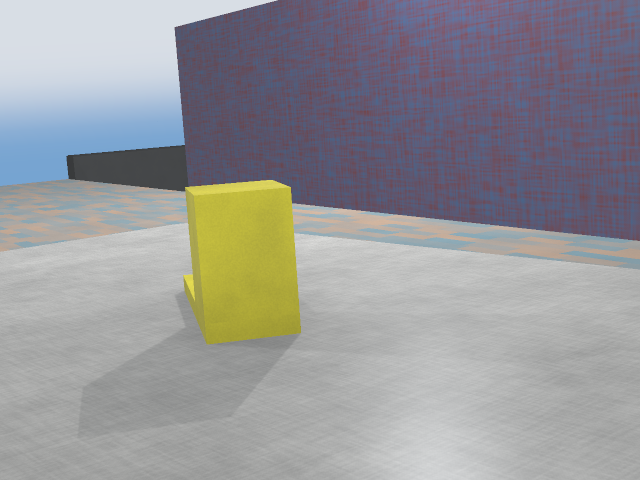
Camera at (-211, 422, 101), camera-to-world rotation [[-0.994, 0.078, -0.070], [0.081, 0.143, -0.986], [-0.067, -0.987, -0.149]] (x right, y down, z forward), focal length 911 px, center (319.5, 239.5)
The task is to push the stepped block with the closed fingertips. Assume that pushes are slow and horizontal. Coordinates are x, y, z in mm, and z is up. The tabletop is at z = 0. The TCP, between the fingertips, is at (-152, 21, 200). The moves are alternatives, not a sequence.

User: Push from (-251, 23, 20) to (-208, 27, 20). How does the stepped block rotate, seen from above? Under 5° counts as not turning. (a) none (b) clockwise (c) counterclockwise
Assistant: b

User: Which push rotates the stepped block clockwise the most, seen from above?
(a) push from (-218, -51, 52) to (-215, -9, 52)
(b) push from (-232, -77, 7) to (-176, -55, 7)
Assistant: (a)
